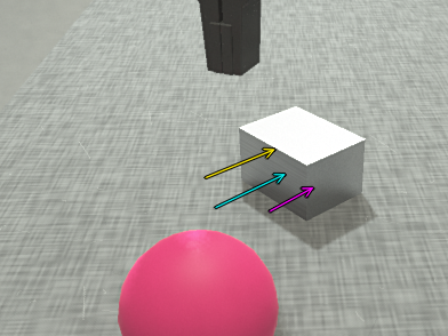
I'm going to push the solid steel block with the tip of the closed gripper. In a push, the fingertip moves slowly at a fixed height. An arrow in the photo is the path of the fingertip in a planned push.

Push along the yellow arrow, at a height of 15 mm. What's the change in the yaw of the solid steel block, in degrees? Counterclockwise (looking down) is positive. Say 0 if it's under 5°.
-44
